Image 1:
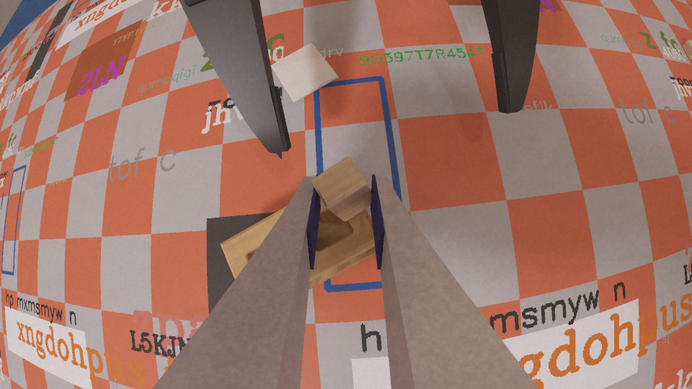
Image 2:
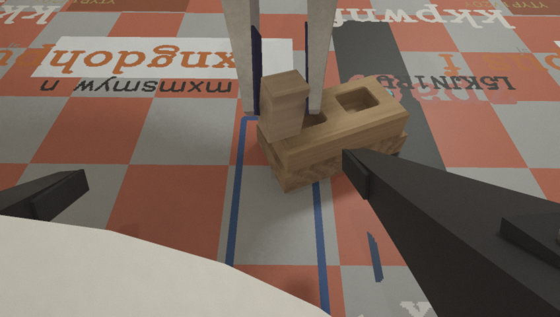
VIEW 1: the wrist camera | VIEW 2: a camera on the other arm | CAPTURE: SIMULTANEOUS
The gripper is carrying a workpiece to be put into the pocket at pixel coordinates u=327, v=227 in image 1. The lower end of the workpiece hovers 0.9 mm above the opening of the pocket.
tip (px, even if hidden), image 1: [353, 200]
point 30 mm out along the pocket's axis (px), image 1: [308, 211]
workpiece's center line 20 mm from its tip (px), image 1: [341, 185]
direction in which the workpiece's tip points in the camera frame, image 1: [0.22, 0.26, 0.94]
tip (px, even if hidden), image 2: [278, 130]
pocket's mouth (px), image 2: [303, 115]
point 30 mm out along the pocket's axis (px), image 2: [309, 53]
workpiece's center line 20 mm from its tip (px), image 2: [284, 91]
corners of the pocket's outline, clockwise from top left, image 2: [280, 111], [313, 101], [327, 120], [293, 131]
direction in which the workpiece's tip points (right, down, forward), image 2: [-0.10, 0.61, 0.79]
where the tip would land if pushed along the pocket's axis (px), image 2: [278, 131]
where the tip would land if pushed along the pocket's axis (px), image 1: [353, 200]

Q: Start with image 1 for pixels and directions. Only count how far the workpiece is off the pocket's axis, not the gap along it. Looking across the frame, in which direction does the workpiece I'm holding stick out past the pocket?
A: To the right.

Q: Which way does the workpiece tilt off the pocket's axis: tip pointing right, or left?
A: right

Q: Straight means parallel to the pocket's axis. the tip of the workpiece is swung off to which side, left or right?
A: right

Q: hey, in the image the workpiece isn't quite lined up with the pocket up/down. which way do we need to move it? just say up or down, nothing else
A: down

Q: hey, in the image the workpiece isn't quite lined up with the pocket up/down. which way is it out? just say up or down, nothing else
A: up

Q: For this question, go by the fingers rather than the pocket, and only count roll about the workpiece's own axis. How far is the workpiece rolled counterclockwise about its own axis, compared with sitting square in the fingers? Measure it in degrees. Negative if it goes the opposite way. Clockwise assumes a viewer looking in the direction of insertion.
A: 30

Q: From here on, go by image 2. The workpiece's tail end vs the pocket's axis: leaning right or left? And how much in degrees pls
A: right, 5 degrees

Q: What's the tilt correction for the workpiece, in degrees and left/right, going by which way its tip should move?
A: 5° right

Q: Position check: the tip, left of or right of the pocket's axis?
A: left
